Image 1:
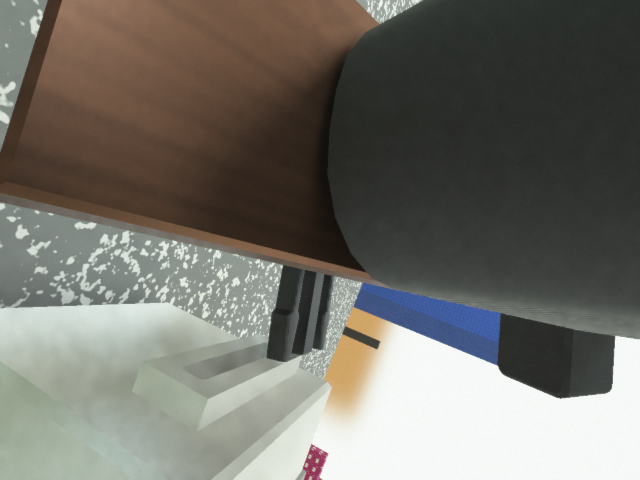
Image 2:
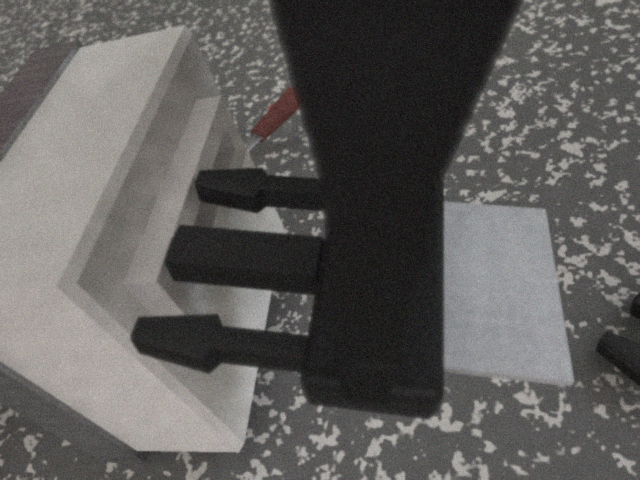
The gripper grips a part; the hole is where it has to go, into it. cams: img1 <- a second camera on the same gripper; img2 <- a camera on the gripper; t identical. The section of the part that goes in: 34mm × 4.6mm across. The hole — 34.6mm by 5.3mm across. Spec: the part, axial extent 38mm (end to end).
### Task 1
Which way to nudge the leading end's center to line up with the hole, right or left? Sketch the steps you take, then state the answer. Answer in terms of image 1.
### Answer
Leading end at (298,352), hole at (241,357)
Gap along the axis ≈ 1.4 mm
Pushed straight in, it lands at (297,357)
Its miss has a component of 52.3 px right
Scale that way ≈ 4.23 px/mm
Offset = 52.3 / 4.23 = 12.4 mm
So: left

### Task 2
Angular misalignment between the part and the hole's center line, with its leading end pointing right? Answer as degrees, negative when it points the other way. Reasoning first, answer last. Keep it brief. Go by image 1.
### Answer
Leading end at (298,352)
20 mm back along its center line: (311,275)
If it were straight, that would be at (325,279)
The difference has a component of 14.0 px left
At about 3.84 px/mm, that's 14.0 / 3.84 = 3.6 mm
Its rear end leans asin(3.6 / 20) = 10° that way, so its leading end points right
So: 10

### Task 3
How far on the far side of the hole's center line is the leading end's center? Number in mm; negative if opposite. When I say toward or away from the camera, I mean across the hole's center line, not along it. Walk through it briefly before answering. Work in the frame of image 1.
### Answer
Image 1: leading end at (298,352), hole at (241,357)
Image 2: leading end at (173,252), hole at (210,202)
Let g be the gap along the axis, d the offset away from image 1's camera, and s the offset to the right in image 1
s ≈ 12.4 mm
In image 1 it looks 5.3 mm out along the axis: 0.95 g + 0.32 d - 0.03 s = 5.3
In image 2 it looks 6.5 mm across the axis (down is positive): 0.9 d - 0.44 s = 6.5
Solving: g = 1.5 mm, d = 13.3 mm
So: 13.3

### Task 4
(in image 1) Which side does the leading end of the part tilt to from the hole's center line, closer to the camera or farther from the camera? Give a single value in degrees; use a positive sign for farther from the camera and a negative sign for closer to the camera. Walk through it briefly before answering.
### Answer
If it were straight, the part would be seen about 74° from end-on
It's seen about 81° from end-on
Its rear end leans 81 - 74 = 7° farther from the camera, so its leading end points closer to the camera
So: -7

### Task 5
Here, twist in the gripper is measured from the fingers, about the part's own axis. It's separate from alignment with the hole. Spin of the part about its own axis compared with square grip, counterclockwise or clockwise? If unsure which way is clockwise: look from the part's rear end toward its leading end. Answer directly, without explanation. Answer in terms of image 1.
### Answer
counterclockwise

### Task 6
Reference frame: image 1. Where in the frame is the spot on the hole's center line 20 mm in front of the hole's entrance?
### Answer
(273,270)

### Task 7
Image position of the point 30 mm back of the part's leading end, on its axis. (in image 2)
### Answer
(381,271)

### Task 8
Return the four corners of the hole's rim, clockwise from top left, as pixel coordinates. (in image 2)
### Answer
(225,127), (235,147), (193,293), (177,274)

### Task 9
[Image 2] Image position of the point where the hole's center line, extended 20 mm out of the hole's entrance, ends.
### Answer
(320,189)

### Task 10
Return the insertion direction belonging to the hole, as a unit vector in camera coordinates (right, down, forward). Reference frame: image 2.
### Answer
[-0.96, 0.09, 0.26]

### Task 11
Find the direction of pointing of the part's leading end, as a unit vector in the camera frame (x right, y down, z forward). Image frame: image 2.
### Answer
[-0.99, -0.08, 0.13]

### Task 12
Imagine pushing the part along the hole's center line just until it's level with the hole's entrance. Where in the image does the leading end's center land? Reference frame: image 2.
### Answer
(164,253)

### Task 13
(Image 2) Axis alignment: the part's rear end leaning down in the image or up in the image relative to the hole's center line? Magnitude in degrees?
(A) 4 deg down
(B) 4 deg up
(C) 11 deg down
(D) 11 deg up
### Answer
C

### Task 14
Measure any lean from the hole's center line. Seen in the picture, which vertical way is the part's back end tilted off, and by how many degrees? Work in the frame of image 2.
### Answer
Down, 11°

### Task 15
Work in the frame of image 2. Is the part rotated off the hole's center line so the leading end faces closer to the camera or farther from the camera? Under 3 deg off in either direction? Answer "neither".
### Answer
closer
